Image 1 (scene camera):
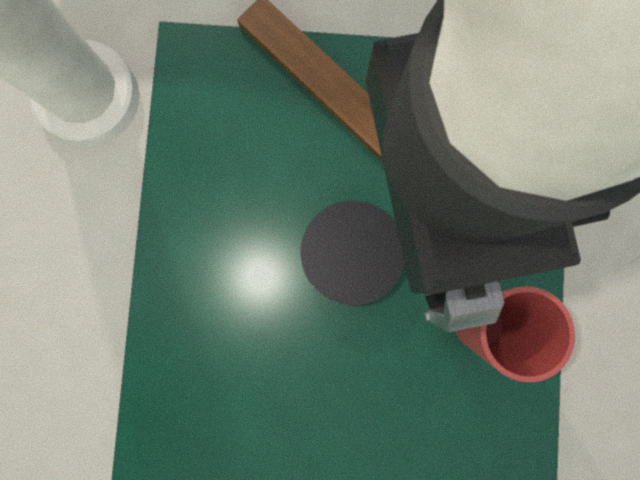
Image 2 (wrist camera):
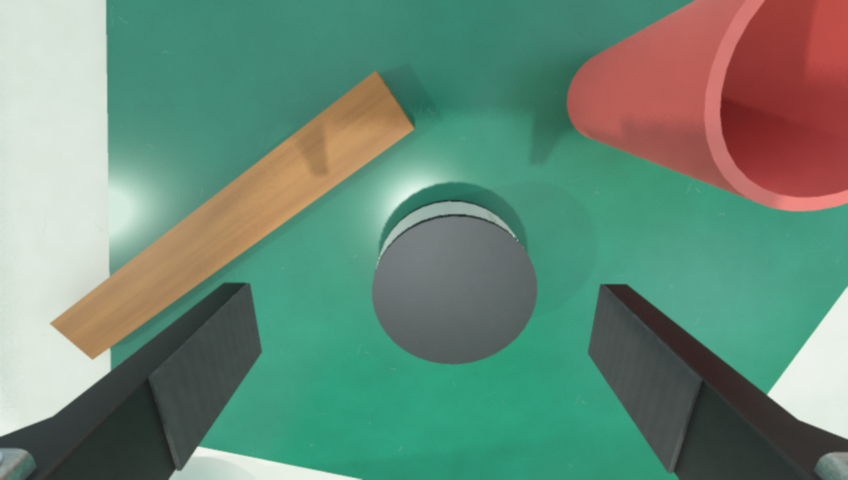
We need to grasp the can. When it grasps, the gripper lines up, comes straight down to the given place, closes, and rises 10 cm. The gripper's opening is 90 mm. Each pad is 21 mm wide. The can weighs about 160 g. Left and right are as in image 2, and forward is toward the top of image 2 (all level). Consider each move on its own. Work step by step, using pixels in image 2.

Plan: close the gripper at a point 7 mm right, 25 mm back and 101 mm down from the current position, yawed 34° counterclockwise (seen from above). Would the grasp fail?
Open fingertips: (372, 299) and (509, 216)
Their height above the table: 16 mm
Way in: clear.
The fingers overlap it by 19 mm from their tips.
Width at the pads: 83 mm
Once gripped, the pads press on it about 5° from head-on.
Weight: about 160 g
Center of mass: (452, 281), 14 mm horizontally from the middle of where it's gripped
The pads can hold that.
Answer: No

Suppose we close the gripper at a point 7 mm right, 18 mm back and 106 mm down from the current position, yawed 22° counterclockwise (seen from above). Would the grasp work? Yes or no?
Open fingertips: (365, 272) and (515, 217)
Their height above the table: 11 mm
Way in: clear.
The fingers overlap it by 24 mm from their tips.
Width at the pads: 81 mm
Once gripped, the pads press on it about 15° from head-on.
Weight: about 160 g
Center of mass: (452, 281), 20 mm horizontally from the middle of where it's gripped
The pads can hold that.
Answer: Yes

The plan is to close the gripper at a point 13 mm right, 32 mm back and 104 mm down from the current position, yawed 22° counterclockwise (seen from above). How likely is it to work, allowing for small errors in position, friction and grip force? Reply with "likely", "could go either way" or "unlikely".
Open fingertips: (375, 295) and (524, 242)
Their height above the table: 13 mm
Way in: clear.
The fingers overlap it by 22 mm from their tips.
Width at the pads: 84 mm
Once gripped, the pads press on it head-on.
Weight: about 160 g
Center of mass: (452, 281), 5 mm horizontally from the middle of where it's gripped
The pads can hold that.
Answer: likely

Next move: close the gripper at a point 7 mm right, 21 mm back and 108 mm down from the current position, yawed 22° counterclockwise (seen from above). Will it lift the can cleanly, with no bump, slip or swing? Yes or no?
Open fingertips: (365, 274) and (514, 220)
Their height above the table: 9 mm
Way in: clear.
The fingers overlap it by 26 mm from their tips.
Width at the pads: 82 mm
Once gripped, the pads press on it about 10° from head-on.
Weight: about 160 g
Center of mass: (452, 281), 18 mm horizontally from the middle of where it's gripped
The pads can hold that.
Answer: Yes

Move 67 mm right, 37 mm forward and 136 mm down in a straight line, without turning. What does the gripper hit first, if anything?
Path of the gripper's tip: (424, 319) to (539, 139)
Height above the table: 117 mm to -19 mm
After 66 mm, a finger hits the cup at (796, 208).
Answer: The cup

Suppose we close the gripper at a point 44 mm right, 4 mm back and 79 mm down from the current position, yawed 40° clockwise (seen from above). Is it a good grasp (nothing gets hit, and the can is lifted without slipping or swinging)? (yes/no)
Open fingertips: (445, 176) and (580, 291)
Their height above the table: 38 mm
Way in: clear.
Between the pads: nothing. They close 3 mm short of it.
Answer: no

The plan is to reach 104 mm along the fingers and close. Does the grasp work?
Open fingertips: (341, 214) and (508, 215)
Their height above the table: 13 mm
Way in: a finger hits the can at (517, 247).
Answer: No

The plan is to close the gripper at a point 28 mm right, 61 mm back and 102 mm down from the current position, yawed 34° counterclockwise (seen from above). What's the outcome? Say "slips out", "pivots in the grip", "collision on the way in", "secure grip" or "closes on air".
Open fingertips: (410, 351) and (541, 276)
Their height above the table: 15 mm
Way in: clear.
The fingers overlap it by 20 mm from their tips.
Width at the pads: 77 mm
Once gripped, the pads press on it about 25° from head-on.
Weight: about 160 g
Center of mass: (452, 281), 26 mm horizontally from the middle of where it's gripped
The pads can hold that.
Answer: secure grip
